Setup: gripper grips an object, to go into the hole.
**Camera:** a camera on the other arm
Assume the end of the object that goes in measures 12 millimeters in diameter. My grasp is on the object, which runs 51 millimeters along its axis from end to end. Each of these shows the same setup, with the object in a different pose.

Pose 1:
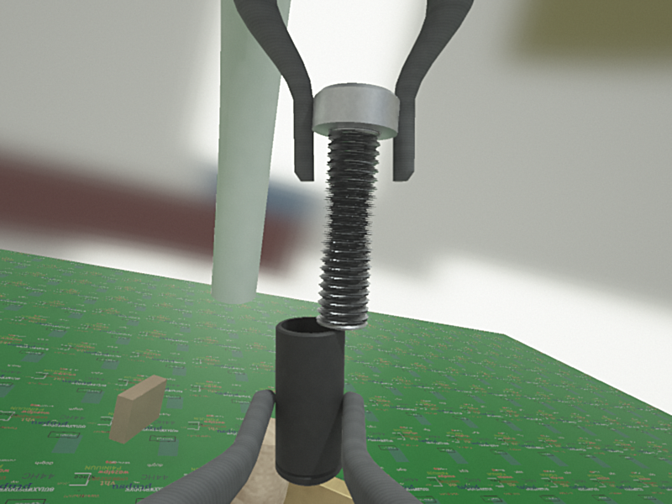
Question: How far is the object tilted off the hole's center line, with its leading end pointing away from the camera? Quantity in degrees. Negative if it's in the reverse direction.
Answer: 0
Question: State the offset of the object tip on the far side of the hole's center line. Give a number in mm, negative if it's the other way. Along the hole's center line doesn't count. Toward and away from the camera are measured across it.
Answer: -0.3
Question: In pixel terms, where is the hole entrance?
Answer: [310, 324]
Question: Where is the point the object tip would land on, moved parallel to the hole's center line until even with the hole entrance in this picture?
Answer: [341, 325]
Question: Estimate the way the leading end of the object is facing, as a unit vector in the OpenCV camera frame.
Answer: [-0.06, 0.99, 0.08]
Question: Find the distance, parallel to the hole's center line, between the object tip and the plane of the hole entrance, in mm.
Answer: 0.4 mm

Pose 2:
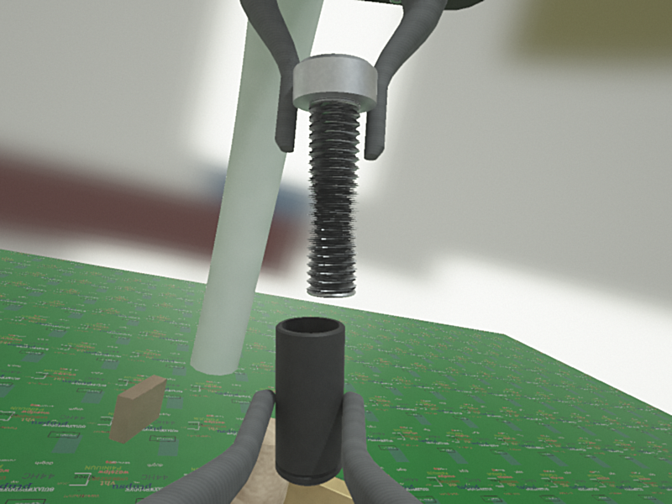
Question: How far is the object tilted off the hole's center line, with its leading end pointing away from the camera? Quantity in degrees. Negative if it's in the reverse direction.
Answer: 0
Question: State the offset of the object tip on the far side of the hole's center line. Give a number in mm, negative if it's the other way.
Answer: 2.2
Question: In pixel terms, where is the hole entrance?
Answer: [310, 324]
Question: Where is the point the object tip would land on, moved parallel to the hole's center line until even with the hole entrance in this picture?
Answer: [330, 322]
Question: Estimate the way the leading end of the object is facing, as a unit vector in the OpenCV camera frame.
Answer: [-0.02, 1.00, 0.09]
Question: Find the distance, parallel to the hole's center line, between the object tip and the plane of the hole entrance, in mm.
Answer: 6.8 mm

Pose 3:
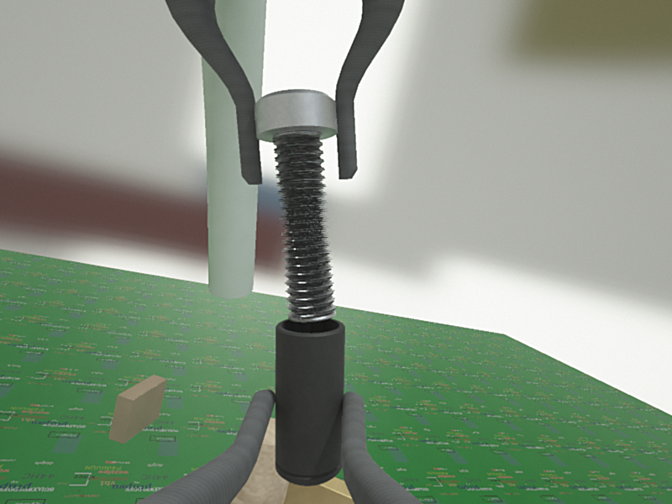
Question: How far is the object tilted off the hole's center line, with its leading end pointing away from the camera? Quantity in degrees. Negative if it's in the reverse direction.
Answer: -1
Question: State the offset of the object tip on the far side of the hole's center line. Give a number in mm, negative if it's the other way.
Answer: 4.7
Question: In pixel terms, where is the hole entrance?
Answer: [310, 324]
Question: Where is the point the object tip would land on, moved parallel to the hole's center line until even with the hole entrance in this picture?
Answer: [312, 319]
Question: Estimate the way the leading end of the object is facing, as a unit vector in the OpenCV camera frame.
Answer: [0.08, 0.99, 0.08]
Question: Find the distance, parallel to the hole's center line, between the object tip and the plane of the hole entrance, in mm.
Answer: 0.6 mm

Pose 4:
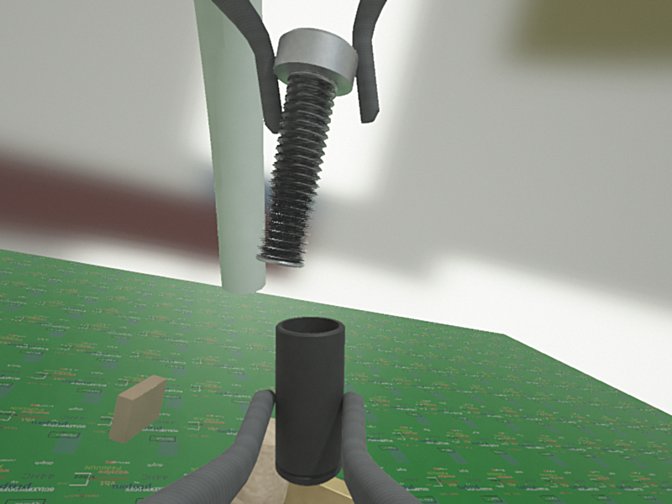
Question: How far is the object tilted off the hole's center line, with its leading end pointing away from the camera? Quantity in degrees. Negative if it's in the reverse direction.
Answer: -1
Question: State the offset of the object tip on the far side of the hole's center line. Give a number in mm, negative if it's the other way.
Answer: 4.6
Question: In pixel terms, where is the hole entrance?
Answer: [310, 324]
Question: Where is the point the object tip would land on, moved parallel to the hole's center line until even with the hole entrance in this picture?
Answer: [279, 319]
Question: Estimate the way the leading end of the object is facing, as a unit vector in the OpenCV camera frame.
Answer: [-0.19, 0.98, 0.04]
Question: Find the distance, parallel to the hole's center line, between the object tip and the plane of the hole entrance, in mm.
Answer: 13.6 mm

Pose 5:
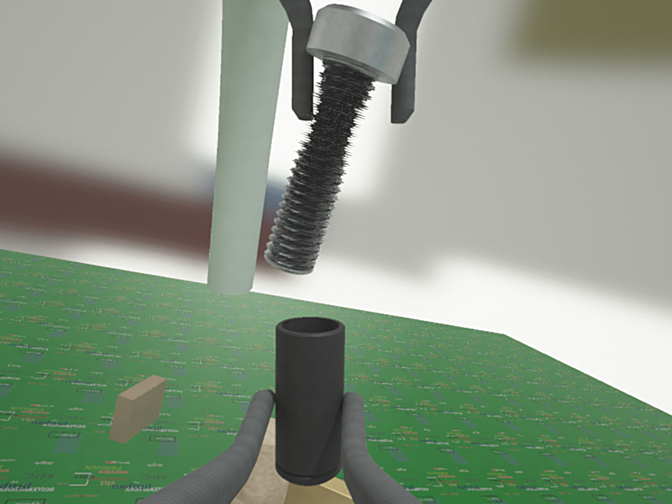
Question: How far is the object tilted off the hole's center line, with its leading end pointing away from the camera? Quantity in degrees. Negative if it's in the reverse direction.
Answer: 14
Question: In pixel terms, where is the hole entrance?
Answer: [310, 324]
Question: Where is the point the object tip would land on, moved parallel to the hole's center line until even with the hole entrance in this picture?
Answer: [288, 324]
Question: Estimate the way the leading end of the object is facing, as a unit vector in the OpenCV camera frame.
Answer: [-0.32, 0.90, 0.28]
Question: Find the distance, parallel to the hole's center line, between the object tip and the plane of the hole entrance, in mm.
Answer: 13.9 mm

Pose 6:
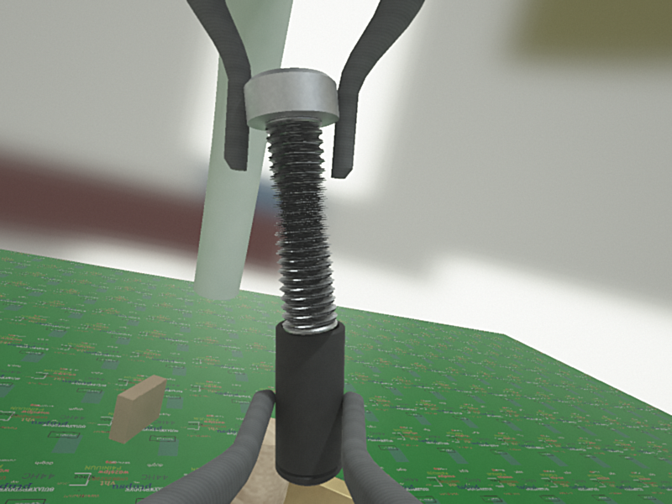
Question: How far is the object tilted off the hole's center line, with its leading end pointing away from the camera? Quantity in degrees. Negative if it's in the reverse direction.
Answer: 1
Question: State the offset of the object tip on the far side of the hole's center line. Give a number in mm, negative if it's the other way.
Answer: -5.3
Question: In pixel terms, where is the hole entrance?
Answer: [310, 324]
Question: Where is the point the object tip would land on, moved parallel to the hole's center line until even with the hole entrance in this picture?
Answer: [310, 331]
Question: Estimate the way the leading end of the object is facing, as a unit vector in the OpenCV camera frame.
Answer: [0.07, 0.99, 0.10]
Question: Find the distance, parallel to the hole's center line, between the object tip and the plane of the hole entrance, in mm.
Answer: 1.1 mm

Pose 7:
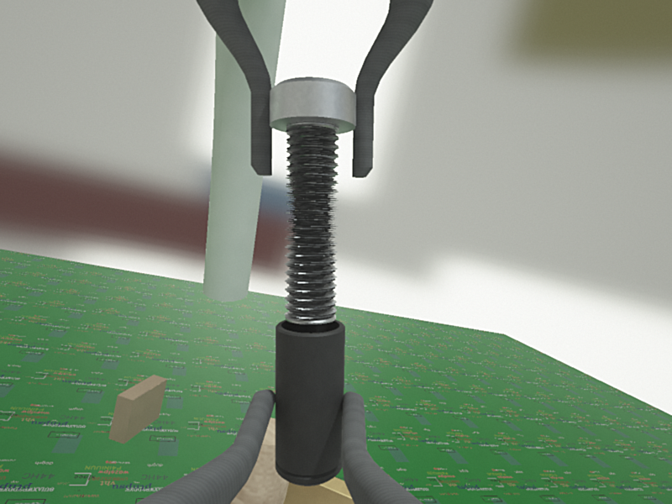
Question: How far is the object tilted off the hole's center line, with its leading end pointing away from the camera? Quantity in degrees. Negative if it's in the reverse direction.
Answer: 0
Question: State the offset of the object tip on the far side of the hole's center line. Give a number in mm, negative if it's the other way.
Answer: 0.0
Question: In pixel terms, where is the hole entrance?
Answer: [310, 324]
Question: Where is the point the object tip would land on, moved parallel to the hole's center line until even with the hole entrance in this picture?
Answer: [310, 324]
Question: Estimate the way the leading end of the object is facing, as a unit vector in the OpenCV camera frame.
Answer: [-0.02, 1.00, 0.09]
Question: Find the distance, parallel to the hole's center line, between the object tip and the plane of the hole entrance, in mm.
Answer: 1.4 mm

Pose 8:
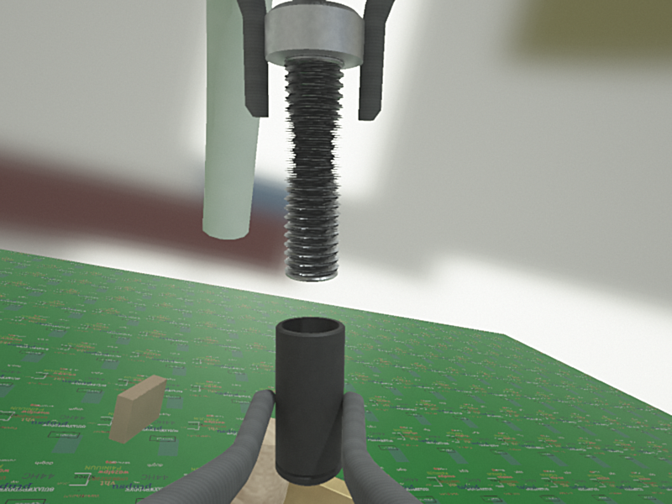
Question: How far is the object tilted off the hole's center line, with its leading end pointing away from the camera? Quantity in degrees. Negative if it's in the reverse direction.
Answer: 9
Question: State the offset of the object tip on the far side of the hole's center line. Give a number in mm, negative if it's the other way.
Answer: -3.1
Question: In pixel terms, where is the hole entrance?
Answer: [310, 324]
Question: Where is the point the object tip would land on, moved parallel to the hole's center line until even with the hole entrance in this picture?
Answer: [311, 328]
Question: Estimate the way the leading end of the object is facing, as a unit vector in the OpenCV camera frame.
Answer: [-0.03, 0.97, 0.24]
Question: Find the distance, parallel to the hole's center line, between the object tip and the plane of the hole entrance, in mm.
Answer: 12.0 mm
